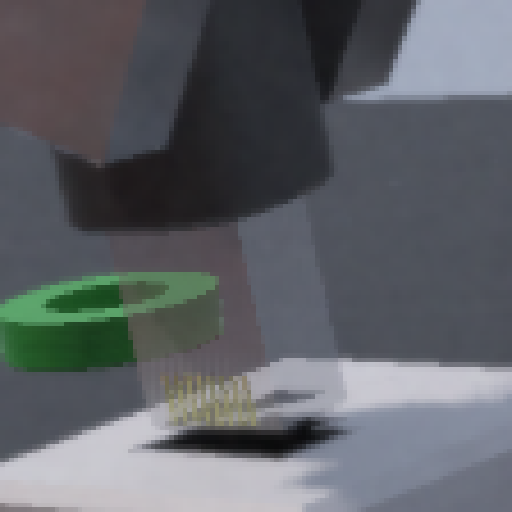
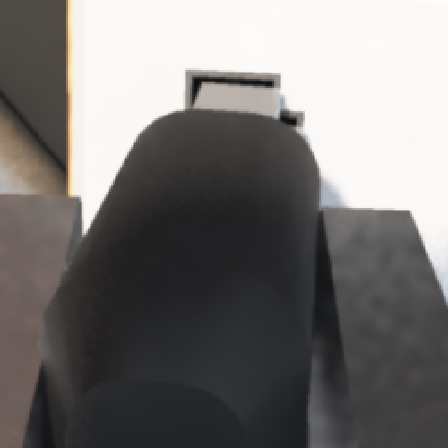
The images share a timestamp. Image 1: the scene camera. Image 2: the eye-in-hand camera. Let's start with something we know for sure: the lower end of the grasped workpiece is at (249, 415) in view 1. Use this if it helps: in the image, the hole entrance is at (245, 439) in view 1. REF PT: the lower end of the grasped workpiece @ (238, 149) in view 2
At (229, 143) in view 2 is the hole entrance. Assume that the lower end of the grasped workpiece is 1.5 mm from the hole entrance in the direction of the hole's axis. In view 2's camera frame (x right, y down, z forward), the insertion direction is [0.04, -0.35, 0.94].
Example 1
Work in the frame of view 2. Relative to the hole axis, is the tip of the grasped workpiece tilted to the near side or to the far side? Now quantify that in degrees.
2° to the far side
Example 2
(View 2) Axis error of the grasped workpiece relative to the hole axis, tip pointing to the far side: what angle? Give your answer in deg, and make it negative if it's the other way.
2
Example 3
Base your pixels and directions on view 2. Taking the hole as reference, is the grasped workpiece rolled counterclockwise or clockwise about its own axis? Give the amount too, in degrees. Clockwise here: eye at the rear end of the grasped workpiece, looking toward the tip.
0°
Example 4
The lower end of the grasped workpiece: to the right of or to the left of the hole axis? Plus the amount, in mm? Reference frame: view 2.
1 mm right
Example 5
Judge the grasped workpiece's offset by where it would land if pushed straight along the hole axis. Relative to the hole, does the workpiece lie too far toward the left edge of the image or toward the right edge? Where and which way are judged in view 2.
It lies too far toward the right edge.
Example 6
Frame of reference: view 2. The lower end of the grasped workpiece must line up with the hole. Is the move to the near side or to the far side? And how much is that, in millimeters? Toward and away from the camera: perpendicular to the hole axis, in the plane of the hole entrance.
0 mm
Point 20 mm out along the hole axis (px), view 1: (203, 149)
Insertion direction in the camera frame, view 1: [0.18, 0.97, 0.18]
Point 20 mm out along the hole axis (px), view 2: (222, 244)
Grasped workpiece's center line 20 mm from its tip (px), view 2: (213, 243)
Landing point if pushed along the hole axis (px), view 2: (238, 143)
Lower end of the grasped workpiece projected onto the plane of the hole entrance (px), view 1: (252, 436)
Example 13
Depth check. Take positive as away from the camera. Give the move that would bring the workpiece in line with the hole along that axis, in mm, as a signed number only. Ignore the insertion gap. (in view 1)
-1
